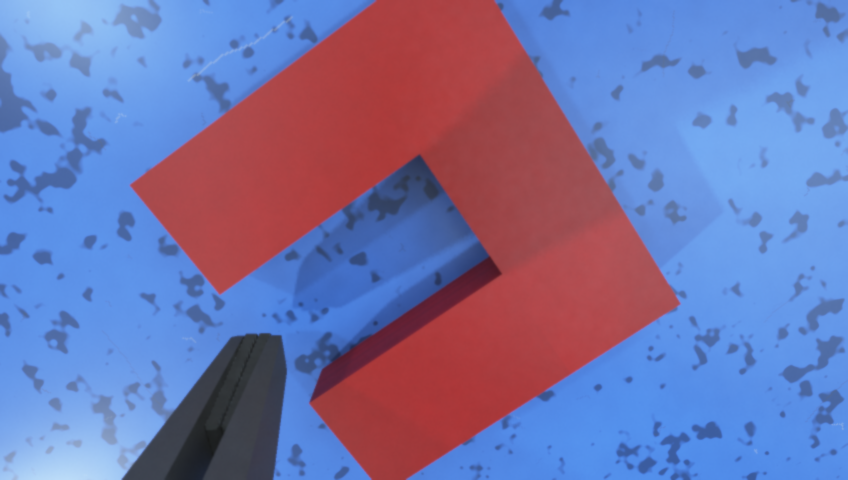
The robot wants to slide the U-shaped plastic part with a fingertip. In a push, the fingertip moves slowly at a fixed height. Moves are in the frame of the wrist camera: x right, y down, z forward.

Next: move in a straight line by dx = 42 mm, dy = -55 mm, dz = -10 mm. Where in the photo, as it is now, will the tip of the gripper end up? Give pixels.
[477, 60]

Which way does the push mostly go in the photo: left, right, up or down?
up

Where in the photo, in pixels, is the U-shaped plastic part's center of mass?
[430, 228]

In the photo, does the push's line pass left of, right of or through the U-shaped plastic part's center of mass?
Left of it

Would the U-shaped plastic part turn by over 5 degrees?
Yes.

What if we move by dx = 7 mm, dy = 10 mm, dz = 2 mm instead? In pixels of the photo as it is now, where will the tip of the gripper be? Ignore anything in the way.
[297, 395]
